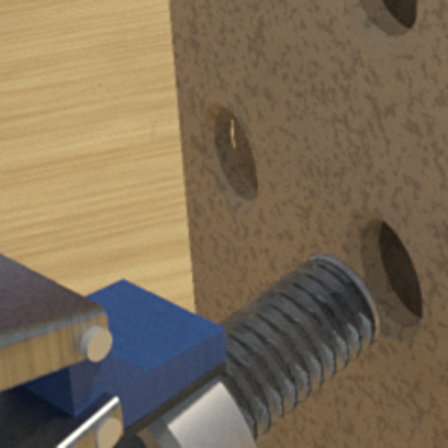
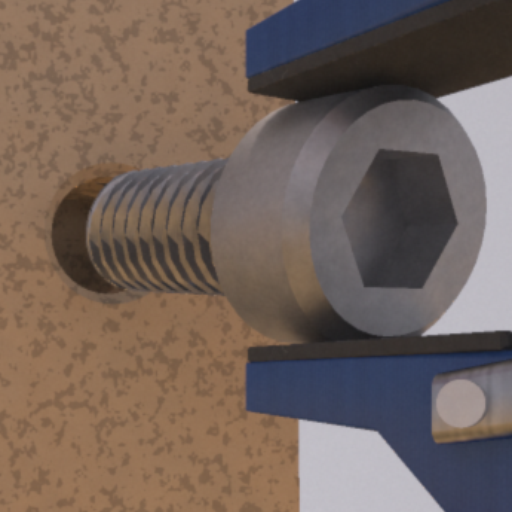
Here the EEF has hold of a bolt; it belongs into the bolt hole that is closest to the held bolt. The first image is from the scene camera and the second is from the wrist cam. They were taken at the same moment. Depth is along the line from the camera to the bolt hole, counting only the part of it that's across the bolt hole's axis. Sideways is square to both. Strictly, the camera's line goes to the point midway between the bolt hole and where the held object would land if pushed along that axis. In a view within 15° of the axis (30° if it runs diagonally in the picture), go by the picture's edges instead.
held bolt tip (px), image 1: [344, 297]
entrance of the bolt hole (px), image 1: [382, 276]
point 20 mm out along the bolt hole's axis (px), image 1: [290, 312]
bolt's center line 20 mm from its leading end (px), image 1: [266, 358]
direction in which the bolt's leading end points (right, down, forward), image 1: [0.72, -0.42, 0.56]
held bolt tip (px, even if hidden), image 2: [133, 231]
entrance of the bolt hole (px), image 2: [112, 233]
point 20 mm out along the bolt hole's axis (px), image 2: [165, 210]
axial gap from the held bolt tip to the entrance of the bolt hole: 8.5 mm
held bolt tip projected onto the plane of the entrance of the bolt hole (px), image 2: [112, 240]
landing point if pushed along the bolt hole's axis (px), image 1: [383, 282]

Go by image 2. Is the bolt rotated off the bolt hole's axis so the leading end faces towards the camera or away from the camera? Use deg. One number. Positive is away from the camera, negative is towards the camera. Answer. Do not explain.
-8

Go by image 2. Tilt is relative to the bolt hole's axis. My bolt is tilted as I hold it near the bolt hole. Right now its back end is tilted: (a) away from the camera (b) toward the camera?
a

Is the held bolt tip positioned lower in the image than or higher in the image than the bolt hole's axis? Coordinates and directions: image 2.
lower

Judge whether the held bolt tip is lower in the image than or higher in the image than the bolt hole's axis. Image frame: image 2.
lower

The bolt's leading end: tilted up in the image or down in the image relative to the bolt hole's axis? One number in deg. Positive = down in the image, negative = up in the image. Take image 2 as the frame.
-13

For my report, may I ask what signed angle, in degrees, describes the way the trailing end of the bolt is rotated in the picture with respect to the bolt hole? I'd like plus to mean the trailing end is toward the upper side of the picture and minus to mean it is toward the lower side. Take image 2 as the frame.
-13°
